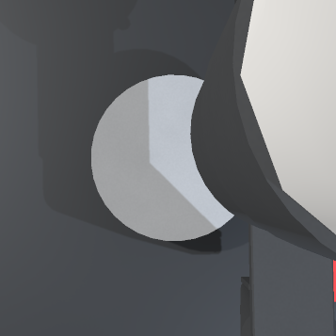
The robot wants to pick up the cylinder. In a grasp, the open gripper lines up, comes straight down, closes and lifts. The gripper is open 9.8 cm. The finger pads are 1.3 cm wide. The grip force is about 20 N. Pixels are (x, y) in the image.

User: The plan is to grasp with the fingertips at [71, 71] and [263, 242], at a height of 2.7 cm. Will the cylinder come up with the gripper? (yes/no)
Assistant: no
